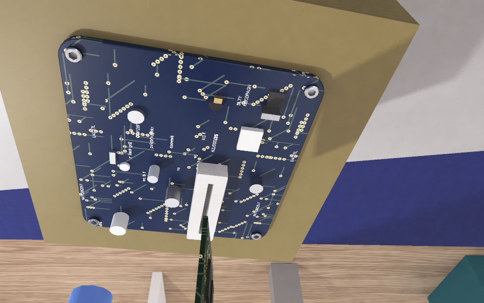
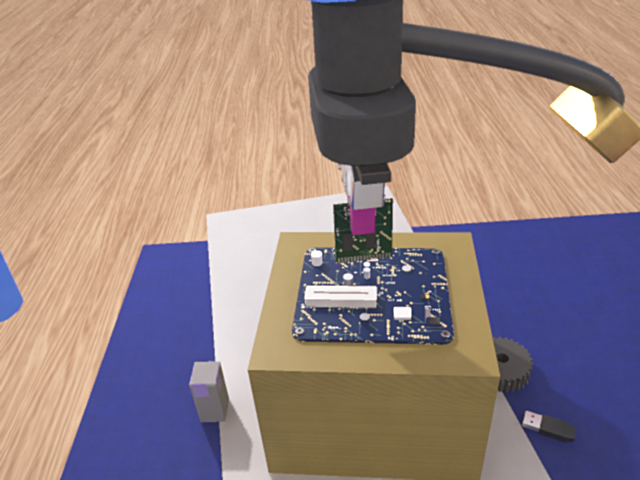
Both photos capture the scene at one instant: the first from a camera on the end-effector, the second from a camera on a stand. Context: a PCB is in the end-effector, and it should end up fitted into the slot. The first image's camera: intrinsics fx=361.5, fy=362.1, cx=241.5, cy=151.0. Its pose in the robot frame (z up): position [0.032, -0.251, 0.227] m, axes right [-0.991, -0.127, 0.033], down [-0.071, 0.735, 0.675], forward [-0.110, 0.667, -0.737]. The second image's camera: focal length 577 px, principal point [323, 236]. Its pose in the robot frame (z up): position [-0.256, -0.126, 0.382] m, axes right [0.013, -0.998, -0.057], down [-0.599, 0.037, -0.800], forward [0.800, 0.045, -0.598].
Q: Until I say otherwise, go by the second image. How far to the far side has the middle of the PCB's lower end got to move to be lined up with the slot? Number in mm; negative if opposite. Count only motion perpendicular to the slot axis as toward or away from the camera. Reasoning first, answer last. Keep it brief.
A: The second image: leading end at [364, 259], slot at [340, 292]
The first image: leading end at [208, 245], slot at [205, 210]
Let g be the gap along the axis, d the offset away from the second image's camera, and s the offset to the right in the second image
s ≈ 15.8 mm
In the second image it looks 19.8 mm out along the axis: 0.74 g + 0.67 d - 0.02 s = 19.8
In the first image it looks 1.9 mm across the axis (right is positive): -1.0 d + 0.03 s = 1.9
Solving: g = 28.5 mm, d = -1.4 mm
Answer: +1.4
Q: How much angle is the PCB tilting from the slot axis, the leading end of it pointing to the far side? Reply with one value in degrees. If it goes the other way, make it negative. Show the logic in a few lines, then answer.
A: If it were straight, the PCB would be seen about 51° from end-on
It's seen about 53° from end-on
Its rear end leans 53 - 51 = 2° to the far side, so its leading end points to the near side
Answer: -2
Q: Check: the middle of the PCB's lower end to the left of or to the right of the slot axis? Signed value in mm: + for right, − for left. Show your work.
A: Leading end at [364, 259], slot at [340, 292]
Gap along the axis ≈ 28.5 mm
Pushed straight in, it lands at [364, 293]
Its miss has a component of 23.8 px right
Scale that way ≈ 1.51 px/mm
Offset = 23.8 / 1.51 = 15.8 mm
Answer: +15.8
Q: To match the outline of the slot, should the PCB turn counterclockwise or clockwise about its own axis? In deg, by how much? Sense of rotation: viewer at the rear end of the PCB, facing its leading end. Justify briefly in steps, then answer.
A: Across its leading end, its midline runs from [335, 263] to [391, 256]
Matched to the slot, that would run from [335, 259] to [392, 260]
So it's rolled about 11° counterclockwise
Answer: 11° clockwise
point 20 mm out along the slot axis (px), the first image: [203, 248]
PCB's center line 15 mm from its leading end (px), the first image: [205, 283]
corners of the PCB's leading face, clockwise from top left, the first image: [203, 215], [207, 215], [213, 270], [209, 270]
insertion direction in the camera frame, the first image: [-0.03, -0.67, 0.74]
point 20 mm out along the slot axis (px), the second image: [339, 269]
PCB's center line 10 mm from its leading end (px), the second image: [363, 247]
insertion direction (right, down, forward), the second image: [0.06, 0.80, 0.60]
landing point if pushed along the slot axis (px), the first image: [211, 187]
